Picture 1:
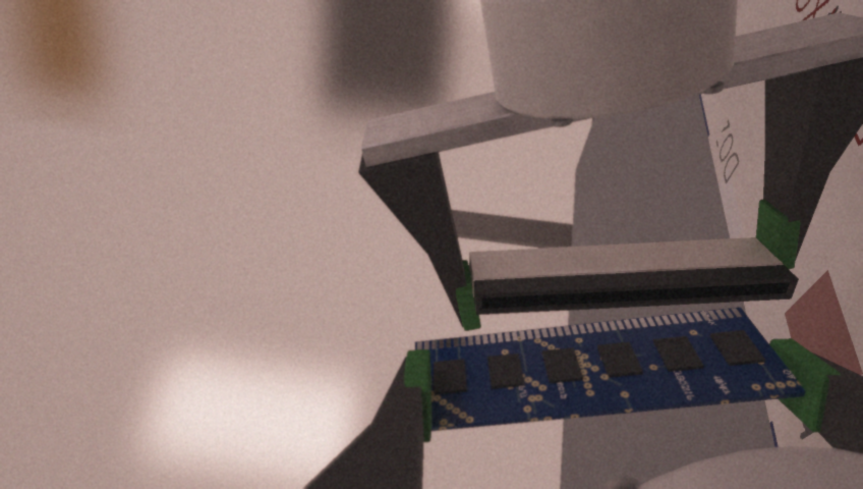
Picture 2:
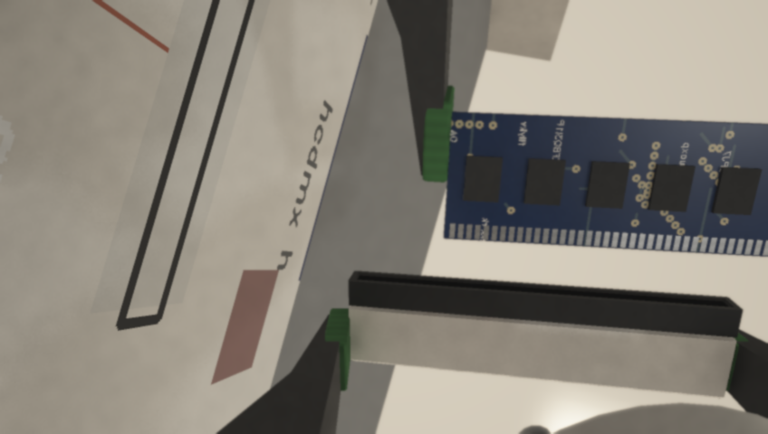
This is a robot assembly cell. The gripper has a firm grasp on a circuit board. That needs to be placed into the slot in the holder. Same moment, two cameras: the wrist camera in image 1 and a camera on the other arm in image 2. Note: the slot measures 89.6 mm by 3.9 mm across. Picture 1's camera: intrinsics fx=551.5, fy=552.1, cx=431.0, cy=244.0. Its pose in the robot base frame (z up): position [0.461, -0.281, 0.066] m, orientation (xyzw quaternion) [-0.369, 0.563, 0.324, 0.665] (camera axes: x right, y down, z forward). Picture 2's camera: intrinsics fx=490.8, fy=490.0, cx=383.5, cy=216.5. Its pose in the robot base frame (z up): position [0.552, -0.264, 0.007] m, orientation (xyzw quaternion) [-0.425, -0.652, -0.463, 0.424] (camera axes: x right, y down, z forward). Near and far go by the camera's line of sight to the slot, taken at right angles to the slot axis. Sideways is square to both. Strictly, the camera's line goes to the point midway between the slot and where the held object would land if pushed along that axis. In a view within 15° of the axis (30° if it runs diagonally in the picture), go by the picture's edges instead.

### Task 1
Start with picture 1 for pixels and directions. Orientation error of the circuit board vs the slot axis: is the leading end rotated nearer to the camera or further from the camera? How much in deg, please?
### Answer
further, 1 degree
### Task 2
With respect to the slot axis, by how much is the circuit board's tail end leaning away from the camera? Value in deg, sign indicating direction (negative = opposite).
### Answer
-1
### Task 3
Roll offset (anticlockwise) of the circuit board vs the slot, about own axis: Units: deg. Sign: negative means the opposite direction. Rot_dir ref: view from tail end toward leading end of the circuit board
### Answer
+6
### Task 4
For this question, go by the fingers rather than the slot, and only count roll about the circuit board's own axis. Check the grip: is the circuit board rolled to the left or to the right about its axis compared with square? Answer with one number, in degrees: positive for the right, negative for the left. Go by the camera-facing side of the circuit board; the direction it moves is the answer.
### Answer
-6
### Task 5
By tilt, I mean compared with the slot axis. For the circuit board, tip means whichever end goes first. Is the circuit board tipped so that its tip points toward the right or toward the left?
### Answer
Its tip points toward the right.
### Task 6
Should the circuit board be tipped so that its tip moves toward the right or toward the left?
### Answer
Its tip should move toward the left.
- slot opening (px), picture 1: [635, 296]
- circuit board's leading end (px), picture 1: [574, 326]
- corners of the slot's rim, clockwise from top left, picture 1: [482, 299], [790, 283], [786, 294], [482, 309]
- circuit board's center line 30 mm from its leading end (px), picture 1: [603, 412]
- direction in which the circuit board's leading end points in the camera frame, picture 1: [0.00, -0.52, 0.85]
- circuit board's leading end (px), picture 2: [628, 248]
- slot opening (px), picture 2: [531, 288]
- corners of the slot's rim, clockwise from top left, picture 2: [359, 273], [723, 299], [731, 306], [356, 278]
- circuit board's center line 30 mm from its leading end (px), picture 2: [651, 120]
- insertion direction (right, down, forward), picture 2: [0.00, 0.96, 0.27]
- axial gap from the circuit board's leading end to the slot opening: 12 mm
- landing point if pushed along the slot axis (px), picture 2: [621, 296]
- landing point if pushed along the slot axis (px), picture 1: [563, 299]
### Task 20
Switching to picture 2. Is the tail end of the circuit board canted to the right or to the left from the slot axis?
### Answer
right
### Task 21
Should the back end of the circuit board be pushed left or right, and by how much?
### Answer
Left, 2°
